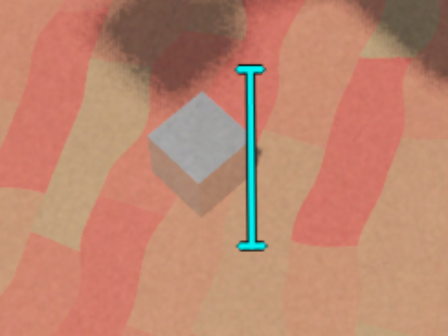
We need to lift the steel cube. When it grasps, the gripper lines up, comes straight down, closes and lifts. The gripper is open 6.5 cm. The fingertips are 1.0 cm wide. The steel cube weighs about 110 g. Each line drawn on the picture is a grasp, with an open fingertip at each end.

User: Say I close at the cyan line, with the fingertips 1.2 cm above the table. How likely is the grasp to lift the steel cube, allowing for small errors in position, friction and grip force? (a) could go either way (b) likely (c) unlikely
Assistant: c
